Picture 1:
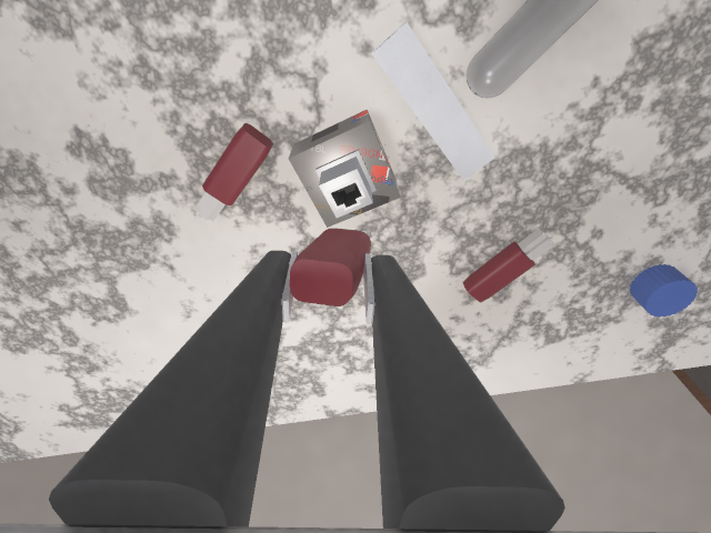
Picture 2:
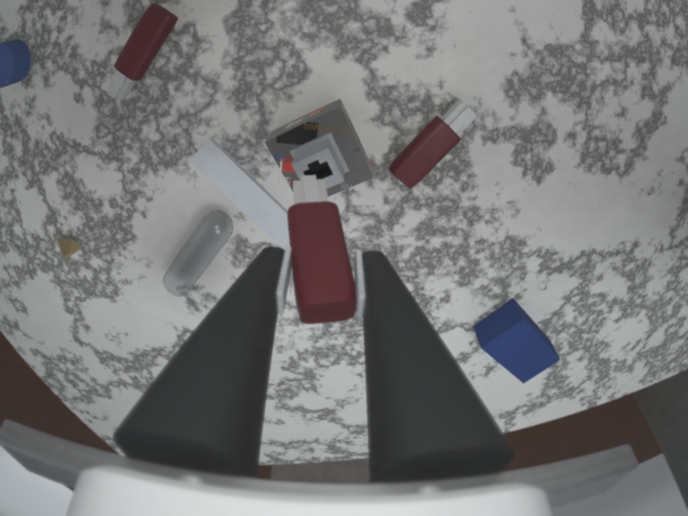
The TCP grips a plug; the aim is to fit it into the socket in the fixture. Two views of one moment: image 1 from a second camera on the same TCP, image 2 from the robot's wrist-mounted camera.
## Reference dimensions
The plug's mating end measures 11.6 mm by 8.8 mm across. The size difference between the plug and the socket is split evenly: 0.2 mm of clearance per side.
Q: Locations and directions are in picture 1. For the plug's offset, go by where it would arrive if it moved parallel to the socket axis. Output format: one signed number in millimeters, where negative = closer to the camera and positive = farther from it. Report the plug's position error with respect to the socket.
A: 6
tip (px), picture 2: (308, 186)
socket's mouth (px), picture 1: (346, 194)
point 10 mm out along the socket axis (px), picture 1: (346, 204)
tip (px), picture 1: (351, 237)
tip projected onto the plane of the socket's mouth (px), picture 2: (313, 161)
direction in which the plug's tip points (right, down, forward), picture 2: [-0.16, -0.78, 0.60]
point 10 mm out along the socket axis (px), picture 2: (316, 181)
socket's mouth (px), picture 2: (318, 172)
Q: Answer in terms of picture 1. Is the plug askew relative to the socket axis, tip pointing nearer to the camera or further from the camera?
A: further
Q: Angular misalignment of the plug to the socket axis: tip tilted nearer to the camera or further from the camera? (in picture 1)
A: further
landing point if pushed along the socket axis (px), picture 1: (351, 205)
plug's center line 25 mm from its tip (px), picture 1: (340, 253)
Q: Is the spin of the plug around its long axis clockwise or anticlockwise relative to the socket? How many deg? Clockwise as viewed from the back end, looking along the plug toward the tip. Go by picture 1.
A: 27.8° clockwise
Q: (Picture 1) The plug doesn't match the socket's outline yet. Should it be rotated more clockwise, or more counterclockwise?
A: It should be rotated more counterclockwise.
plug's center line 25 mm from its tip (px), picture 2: (315, 235)
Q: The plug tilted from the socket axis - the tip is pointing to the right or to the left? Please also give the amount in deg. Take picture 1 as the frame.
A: 8.7° right
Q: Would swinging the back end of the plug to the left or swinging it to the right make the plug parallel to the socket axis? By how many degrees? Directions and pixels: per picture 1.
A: 8.7° right
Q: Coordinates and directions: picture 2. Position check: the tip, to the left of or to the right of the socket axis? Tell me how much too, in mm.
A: 3 mm left
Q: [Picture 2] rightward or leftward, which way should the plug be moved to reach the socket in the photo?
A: rightward
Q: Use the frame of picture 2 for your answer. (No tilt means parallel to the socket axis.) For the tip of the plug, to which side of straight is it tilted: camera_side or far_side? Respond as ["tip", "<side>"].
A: ["tip", "camera_side"]
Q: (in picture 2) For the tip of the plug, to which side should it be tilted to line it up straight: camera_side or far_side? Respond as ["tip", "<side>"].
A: ["tip", "far_side"]
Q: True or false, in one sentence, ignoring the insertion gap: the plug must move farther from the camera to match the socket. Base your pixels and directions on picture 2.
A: True, it must move farther from the camera.
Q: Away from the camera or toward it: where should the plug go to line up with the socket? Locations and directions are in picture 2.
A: Away from it
